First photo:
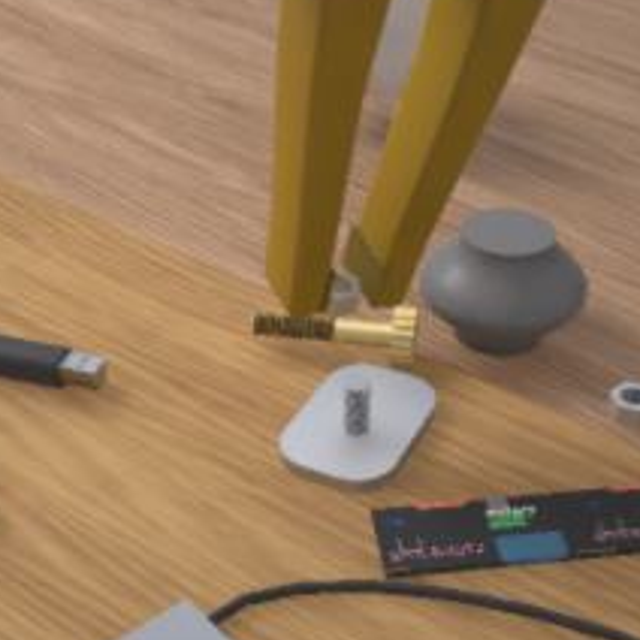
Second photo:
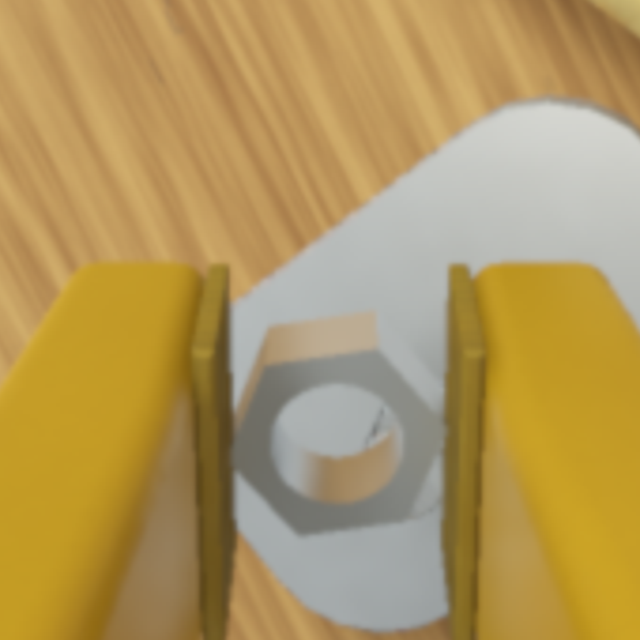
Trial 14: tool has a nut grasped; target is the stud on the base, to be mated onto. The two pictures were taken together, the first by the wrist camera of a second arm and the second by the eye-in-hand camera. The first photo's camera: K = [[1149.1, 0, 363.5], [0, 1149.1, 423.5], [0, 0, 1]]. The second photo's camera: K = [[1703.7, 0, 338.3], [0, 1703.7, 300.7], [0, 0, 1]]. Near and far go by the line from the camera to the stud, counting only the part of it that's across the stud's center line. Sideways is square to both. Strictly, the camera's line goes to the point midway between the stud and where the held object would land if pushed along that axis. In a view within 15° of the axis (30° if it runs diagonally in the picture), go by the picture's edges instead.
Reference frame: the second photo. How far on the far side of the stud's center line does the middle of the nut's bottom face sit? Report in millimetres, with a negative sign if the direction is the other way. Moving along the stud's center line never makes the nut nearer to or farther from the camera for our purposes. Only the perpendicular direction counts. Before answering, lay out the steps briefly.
The second photo: leading end at (337, 400), stud at (400, 477)
The first photo: leading end at (331, 303), stud at (356, 382)
Let g be the gap along the axis, d the offset away from the second photo's camera, and s the offset to the right in the second photo
s ≈ -6.8 mm
In the second photo it looks -3.2 mm out along the axis: 0.35 g + 0.94 d + 0.07 s = -3.2
In the first photo it looks 22.1 mm out along the axis: 0.8 g - 0.6 d + 0.02 s = 22.1
Solving: g = 20.0 mm, d = -10.4 mm
Answer: -10.4
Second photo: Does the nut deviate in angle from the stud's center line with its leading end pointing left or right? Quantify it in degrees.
12 degrees left
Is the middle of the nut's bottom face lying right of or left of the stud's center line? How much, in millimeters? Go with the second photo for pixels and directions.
6.8 mm left
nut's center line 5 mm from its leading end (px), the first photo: (335, 288)
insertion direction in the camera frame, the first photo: [-0.01, 0.78, 0.63]
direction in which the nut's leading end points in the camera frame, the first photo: [-0.23, 0.72, 0.66]
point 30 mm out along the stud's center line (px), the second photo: (339, 625)
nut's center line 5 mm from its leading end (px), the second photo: (337, 432)
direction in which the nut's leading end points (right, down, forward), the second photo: [0.00, -0.37, 0.93]
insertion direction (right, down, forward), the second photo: [0.17, -0.22, 0.96]
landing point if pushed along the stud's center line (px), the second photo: (379, 331)
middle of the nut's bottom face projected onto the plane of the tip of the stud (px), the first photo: (332, 361)
